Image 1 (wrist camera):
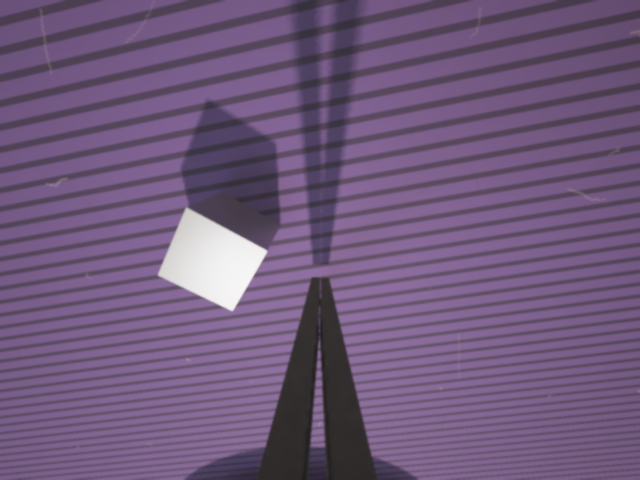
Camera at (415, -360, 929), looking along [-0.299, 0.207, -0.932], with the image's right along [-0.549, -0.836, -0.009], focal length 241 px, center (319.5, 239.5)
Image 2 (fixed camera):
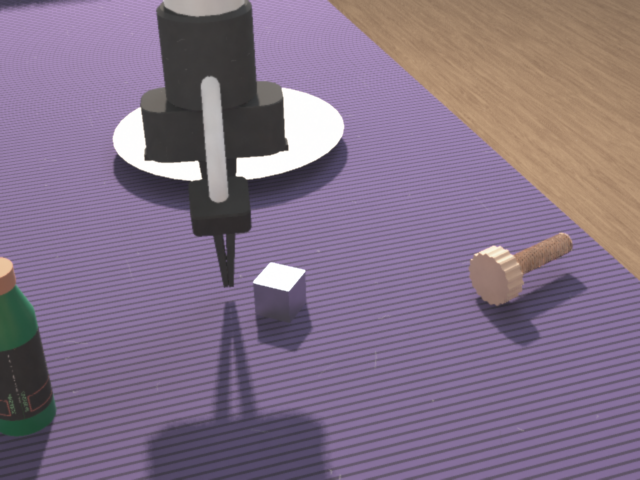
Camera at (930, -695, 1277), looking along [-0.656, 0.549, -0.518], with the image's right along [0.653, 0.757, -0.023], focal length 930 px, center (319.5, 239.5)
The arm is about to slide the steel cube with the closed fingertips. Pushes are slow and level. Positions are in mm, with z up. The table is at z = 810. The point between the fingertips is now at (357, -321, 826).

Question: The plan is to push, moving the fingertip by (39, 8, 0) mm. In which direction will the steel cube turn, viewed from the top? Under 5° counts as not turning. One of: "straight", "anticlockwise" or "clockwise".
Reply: anticlockwise

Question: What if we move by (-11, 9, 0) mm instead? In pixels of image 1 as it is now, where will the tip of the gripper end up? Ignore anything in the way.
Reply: (316, 317)

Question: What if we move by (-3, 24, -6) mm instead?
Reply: (286, 312)
